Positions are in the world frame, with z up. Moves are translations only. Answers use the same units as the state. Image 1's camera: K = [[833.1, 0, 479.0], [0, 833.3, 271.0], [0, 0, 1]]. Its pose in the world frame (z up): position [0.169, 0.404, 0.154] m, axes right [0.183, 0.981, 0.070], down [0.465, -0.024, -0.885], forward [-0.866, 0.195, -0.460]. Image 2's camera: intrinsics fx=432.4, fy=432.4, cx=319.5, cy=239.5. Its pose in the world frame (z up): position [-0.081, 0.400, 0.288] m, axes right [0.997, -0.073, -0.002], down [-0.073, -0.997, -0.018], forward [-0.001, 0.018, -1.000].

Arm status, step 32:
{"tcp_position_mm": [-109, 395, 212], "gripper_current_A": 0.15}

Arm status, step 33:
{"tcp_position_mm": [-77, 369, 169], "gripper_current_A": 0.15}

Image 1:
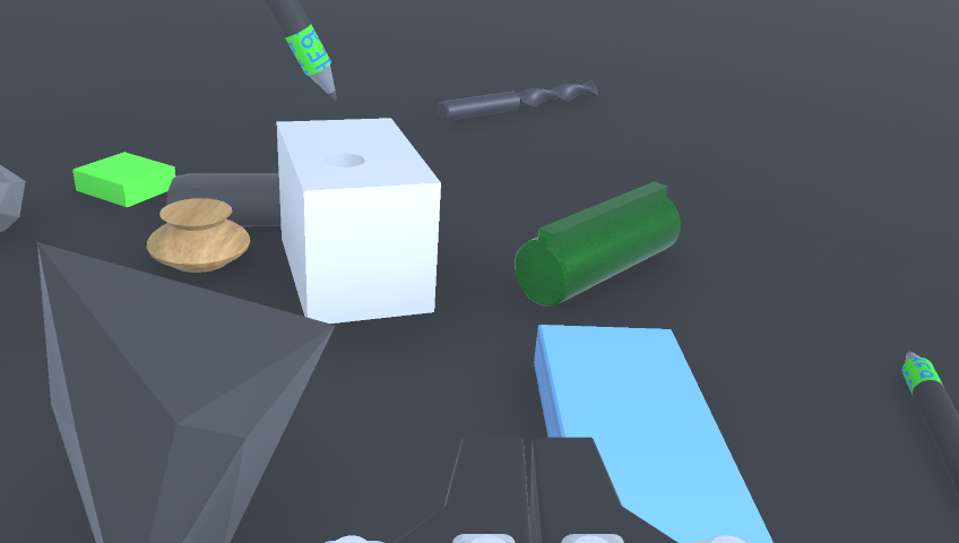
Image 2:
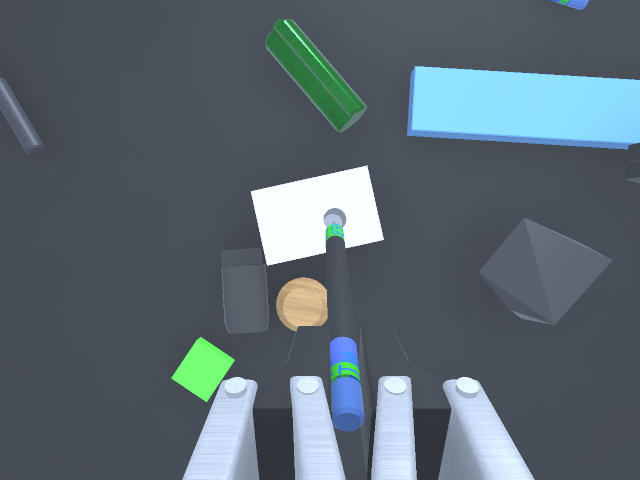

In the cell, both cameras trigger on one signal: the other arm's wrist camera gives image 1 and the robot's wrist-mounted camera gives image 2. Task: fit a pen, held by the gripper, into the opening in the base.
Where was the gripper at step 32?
[-109, 395, 212]
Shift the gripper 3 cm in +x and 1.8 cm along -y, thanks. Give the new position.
[-47, 351, 169]
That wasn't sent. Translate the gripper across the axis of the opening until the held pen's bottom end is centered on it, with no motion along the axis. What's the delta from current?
[1, 3, 0]
